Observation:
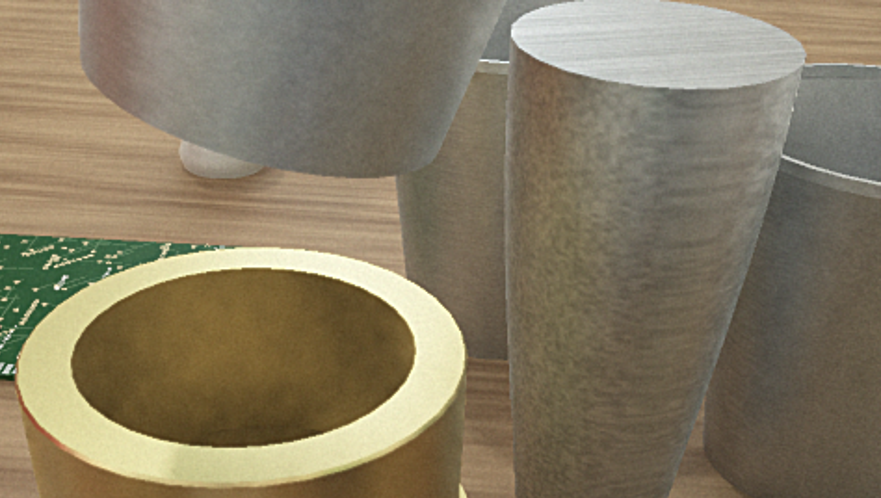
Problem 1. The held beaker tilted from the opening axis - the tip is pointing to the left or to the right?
Left
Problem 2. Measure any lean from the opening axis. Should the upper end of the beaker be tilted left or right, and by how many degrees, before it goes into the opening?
Left, 15 degrees
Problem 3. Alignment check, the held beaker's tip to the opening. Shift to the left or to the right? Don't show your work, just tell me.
Left
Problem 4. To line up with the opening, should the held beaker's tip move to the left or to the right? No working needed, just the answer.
Left
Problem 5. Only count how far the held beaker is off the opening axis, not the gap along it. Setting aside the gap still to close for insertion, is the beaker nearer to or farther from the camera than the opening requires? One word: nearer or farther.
nearer
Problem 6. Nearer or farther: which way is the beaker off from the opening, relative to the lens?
Nearer
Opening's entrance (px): [246, 347]
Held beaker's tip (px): [267, 94]
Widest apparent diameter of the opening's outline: 344 px
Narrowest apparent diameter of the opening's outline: 179 px
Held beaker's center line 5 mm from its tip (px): [276, 49]
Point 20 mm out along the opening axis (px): [235, 197]
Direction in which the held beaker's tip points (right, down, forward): [-0.28, 0.79, 0.55]
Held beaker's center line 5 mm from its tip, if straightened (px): [264, 48]
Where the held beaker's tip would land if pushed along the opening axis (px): [281, 349]
